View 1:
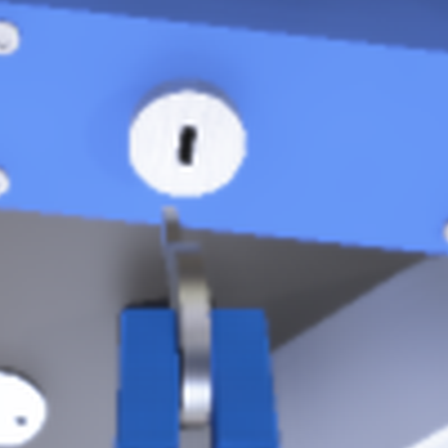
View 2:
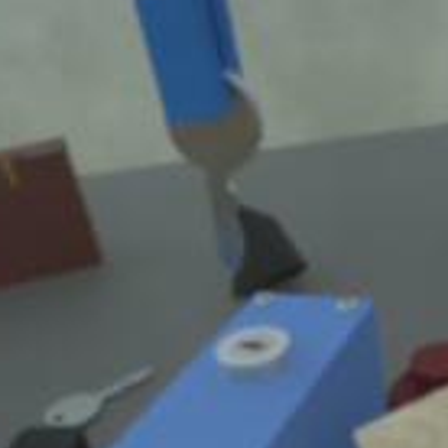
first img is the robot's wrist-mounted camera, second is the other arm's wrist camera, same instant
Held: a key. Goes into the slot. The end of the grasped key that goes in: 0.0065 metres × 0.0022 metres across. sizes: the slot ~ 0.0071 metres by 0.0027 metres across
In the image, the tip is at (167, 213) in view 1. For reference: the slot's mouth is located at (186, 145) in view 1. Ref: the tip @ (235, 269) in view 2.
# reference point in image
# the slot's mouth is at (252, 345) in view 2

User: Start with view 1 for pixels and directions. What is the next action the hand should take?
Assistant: Tilt the key's tail end 4° to the left and 6° away from the viewer, pivoting on its tip. Turn it 8° clockwise, as seen from its tail end. Shift the key 0.003 m to the right and 0.001 m toward the viewer. Then slide it straight in.
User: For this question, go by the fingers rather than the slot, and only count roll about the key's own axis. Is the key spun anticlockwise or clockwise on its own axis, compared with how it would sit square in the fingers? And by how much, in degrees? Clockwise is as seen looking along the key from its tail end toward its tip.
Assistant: Unclear from this view: probably between 14° clockwise and 15° anticlockwise. I'd look again from closer, or from another side.
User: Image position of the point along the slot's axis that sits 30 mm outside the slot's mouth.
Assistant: (193, 244)
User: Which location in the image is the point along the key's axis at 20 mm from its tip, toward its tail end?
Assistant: (178, 275)
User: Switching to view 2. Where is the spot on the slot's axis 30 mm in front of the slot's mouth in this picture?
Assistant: (225, 232)
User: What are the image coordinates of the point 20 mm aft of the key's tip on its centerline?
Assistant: (223, 189)
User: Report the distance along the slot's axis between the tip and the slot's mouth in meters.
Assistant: 0.019 m
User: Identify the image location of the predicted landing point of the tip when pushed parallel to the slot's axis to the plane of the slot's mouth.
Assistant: (252, 338)
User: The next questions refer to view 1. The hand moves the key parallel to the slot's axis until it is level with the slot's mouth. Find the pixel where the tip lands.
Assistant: (166, 152)
